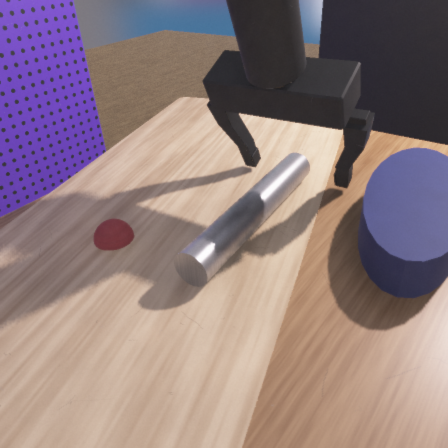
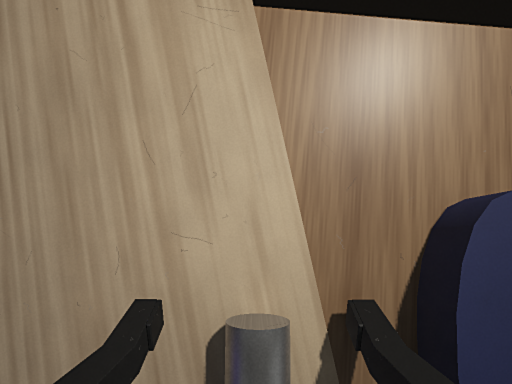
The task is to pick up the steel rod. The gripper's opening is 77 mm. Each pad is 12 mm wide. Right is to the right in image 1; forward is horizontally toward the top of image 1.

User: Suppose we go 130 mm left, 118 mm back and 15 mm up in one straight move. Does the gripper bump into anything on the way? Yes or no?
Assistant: Yes
